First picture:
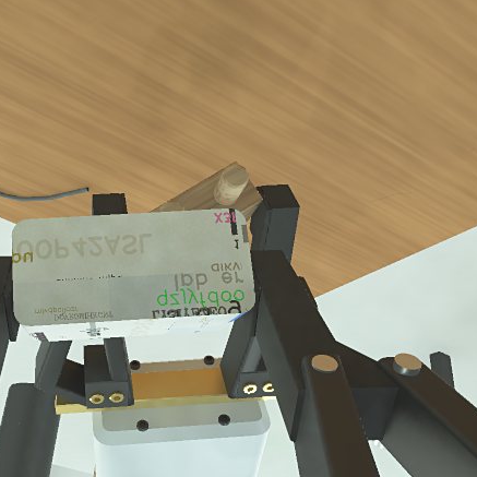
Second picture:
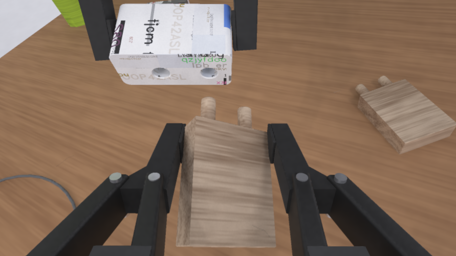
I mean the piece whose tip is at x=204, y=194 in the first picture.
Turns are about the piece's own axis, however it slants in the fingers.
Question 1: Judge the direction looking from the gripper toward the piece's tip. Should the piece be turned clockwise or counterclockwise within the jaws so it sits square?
counterclockwise
